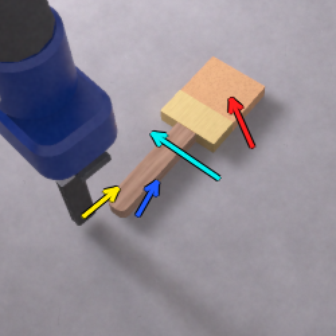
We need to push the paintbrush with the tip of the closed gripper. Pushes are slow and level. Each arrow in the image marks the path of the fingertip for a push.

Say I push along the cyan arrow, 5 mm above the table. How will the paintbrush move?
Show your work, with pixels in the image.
The push goes from [218, 178] to [153, 133].
In the image, it goes mostly left.
The center of mass is at [192, 125].
The push's line passes below the center of mass.
Pushing left, below the center of mass, turns it clockwise.
Answer: It slides, and turns clockwise by about 25° (seen from above).
